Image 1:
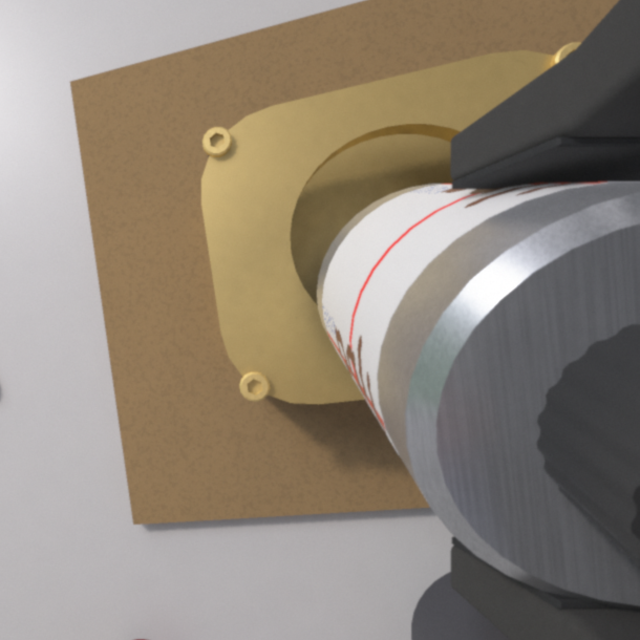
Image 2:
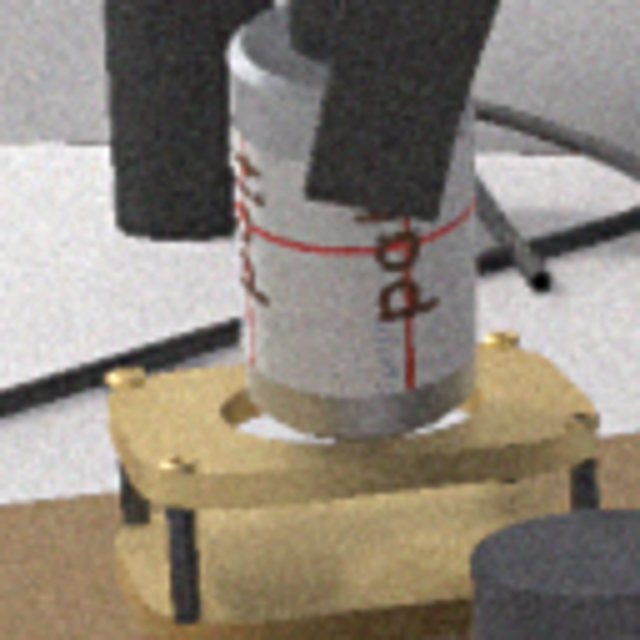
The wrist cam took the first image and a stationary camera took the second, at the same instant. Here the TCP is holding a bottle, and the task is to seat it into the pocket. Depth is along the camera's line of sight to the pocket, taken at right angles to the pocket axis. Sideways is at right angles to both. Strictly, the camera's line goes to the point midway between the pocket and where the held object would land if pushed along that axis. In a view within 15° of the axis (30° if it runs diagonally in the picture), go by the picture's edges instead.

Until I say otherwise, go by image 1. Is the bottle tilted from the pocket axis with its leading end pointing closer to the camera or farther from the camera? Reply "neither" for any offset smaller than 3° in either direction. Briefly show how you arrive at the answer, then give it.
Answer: Leading end at (422, 286)
50 mm back along its center line: (571, 369)
If it were straight, that would be at (581, 249)
The difference has a component of 53.6 px closer to the camera
At about 10.85 px/mm, that's 53.6 / 10.85 = 4.9 mm
Its tail end leans asin(4.9 / 50) = 6° that way, so its leading end points farther from the camera
Answer: Farther

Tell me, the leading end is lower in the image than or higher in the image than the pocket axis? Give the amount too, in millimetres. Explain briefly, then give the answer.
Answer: Leading end at (422, 286), pocket at (404, 232)
Gap along the axis ≈ 6.2 mm
Pushed straight in, it lands at (411, 289)
Its miss has a component of 54.9 px down in the image
Scale that way ≈ 4.81 px/mm
Offset = 54.9 / 4.81 = 11.4 mm
Answer: Lower, 11.4 mm

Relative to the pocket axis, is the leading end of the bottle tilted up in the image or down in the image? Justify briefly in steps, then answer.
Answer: Leading end at (422, 286)
50 mm back along its center line: (571, 369)
If it were straight, that would be at (581, 249)
The difference has a component of 112.8 px down in the image
At about 9.56 px/mm, that's 112.8 / 9.56 = 11.8 mm
Its tail end leans asin(11.8 / 50) = 14° that way, so its leading end points up in the image
Answer: Up
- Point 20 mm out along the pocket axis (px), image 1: (440, 212)
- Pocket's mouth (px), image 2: (352, 403)
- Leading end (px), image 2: (362, 386)
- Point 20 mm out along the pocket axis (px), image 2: (346, 290)
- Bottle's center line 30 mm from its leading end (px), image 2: (356, 229)
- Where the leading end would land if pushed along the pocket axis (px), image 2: (364, 422)

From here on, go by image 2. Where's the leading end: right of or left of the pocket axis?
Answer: Right

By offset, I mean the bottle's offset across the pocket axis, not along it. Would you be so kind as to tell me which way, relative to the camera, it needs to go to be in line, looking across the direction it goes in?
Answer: Away from the camera

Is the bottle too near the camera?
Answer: Yes
